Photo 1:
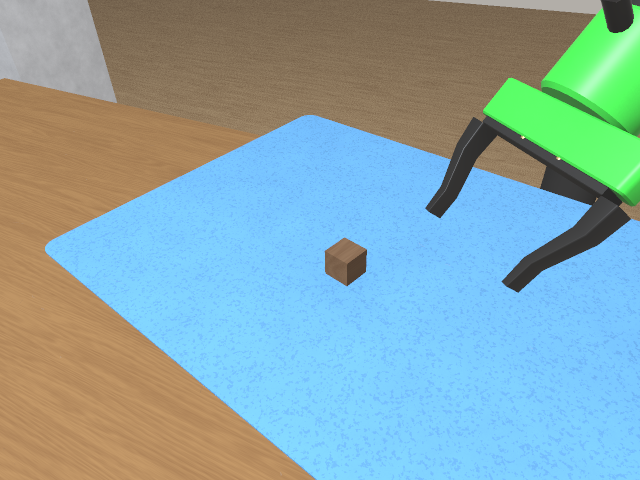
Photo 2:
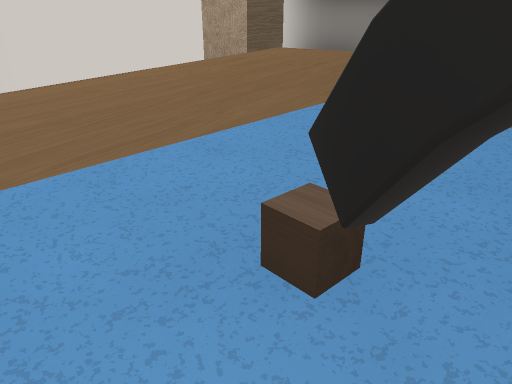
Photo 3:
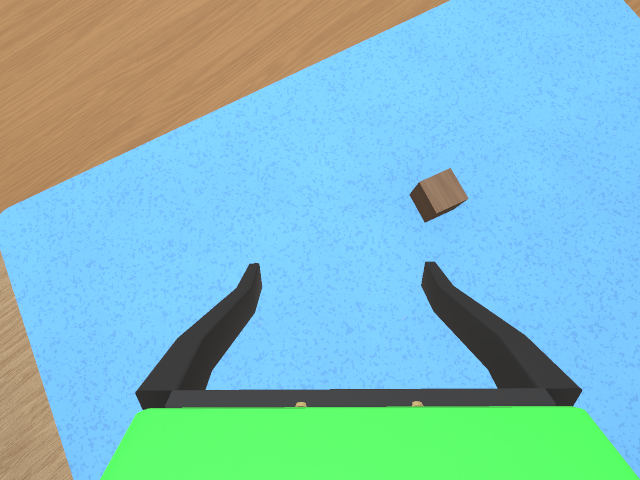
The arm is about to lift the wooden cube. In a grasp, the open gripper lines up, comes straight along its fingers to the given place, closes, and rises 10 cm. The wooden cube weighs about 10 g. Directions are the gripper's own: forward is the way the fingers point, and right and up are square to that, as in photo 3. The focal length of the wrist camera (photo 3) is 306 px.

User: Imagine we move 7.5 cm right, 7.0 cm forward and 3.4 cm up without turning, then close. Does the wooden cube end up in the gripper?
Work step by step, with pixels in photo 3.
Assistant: Open fingertips: (380, 177) and (508, 175)
Their height above the table: 3.3 cm
Way in: clear.
Between the pads: nothing. They close 0.2 cm short of it.
Answer: No

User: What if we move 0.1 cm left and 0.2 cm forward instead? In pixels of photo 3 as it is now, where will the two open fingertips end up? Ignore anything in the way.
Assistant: (260, 273) and (420, 271)

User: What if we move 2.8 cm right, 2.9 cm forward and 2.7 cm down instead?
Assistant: (314, 284) and (446, 283)

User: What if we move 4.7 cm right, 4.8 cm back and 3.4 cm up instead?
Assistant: (358, 274) and (609, 271)

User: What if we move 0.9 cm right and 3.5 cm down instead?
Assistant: (282, 322) and (430, 321)

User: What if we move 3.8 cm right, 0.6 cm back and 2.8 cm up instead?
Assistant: (330, 235) and (513, 233)
